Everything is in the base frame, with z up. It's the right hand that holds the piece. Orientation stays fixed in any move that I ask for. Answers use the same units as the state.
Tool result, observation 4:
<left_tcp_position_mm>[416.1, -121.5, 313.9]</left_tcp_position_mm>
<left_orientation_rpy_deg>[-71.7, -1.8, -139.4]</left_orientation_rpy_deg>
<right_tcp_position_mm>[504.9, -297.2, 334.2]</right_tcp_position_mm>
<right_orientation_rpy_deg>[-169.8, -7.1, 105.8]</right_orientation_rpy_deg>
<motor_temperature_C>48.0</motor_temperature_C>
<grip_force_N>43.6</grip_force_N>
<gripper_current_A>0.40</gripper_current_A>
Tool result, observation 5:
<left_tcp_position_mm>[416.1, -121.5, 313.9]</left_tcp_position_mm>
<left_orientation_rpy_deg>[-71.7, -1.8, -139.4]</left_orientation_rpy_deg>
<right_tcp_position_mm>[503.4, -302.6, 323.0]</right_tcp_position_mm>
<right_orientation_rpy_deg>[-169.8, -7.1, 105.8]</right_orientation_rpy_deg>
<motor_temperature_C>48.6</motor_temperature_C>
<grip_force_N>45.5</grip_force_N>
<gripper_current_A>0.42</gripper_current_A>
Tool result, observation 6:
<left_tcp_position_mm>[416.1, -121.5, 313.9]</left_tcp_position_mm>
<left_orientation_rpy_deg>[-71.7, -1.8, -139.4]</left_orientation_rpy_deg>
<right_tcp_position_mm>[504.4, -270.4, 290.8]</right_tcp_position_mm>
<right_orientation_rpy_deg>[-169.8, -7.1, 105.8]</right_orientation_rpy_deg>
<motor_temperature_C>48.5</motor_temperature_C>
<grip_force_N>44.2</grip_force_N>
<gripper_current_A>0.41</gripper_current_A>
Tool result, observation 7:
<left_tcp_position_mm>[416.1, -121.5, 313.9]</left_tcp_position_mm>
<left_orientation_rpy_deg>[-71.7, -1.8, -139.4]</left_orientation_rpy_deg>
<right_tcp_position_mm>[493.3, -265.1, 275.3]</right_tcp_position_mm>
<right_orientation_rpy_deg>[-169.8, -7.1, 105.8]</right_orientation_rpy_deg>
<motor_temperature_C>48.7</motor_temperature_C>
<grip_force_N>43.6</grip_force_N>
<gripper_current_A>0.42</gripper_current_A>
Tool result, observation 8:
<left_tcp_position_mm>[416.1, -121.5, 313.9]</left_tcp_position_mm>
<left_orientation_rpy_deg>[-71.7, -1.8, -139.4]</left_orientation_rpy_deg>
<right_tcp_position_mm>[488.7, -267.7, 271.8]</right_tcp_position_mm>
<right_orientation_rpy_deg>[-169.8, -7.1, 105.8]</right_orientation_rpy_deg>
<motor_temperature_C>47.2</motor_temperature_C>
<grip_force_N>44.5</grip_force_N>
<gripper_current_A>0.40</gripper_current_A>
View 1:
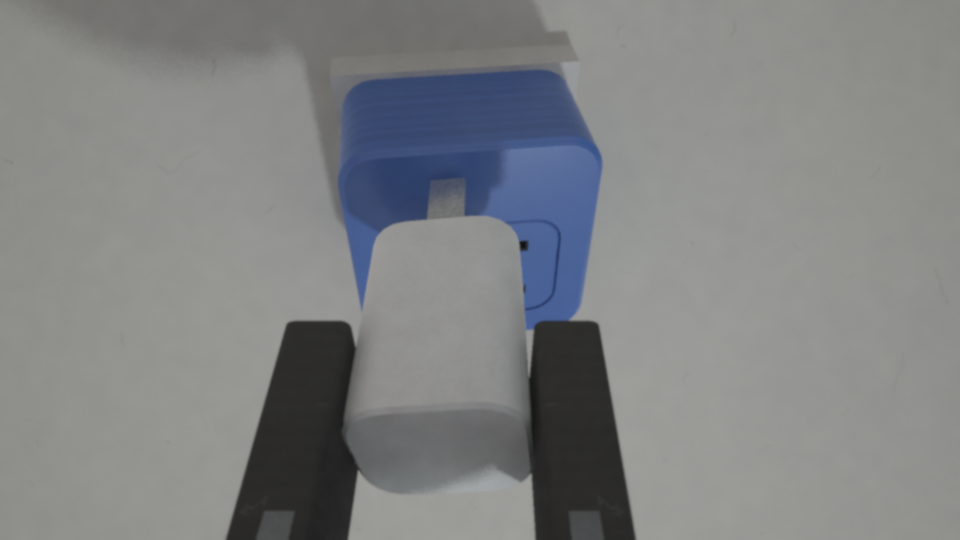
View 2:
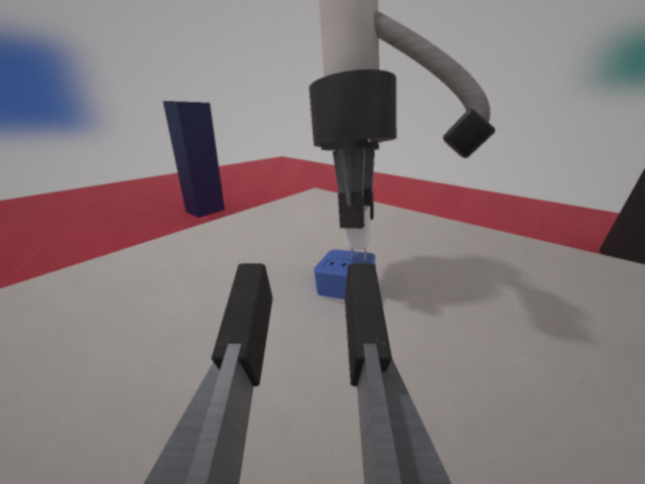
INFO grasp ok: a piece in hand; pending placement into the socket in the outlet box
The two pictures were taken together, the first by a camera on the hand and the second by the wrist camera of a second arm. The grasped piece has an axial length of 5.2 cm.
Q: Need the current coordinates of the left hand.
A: [416.1, -121.5, 313.9]
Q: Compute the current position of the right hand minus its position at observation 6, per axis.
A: [-15.7, 2.7, -19.0]
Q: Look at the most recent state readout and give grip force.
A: 44.5 N
